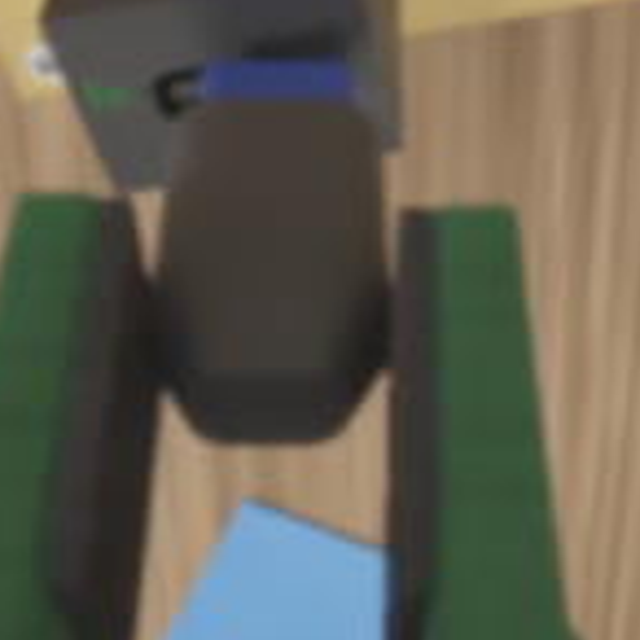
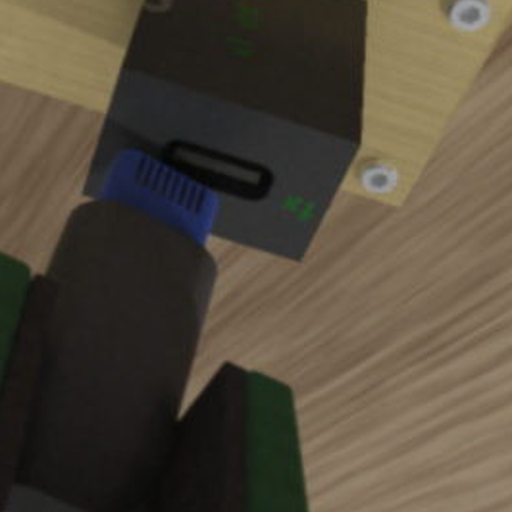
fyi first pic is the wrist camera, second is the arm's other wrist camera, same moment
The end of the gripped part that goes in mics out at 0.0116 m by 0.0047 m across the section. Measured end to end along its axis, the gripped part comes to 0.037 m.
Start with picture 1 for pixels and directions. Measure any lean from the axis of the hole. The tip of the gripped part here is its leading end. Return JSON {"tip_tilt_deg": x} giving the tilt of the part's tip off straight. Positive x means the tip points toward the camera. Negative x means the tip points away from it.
{"tip_tilt_deg": -7}

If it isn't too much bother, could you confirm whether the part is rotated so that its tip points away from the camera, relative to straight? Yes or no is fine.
Yes

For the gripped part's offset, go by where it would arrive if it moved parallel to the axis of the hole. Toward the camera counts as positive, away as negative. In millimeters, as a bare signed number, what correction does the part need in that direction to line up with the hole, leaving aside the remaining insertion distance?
-3

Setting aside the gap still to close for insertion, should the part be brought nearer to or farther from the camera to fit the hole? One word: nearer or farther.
farther

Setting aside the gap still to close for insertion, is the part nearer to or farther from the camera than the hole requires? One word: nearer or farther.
nearer

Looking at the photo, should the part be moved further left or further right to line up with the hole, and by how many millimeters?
Further left, 4 mm

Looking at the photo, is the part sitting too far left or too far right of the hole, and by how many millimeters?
Too far right, 4 mm

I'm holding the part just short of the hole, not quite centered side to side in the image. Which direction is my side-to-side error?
Rightward.

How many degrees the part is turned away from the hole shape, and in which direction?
13° clockwise
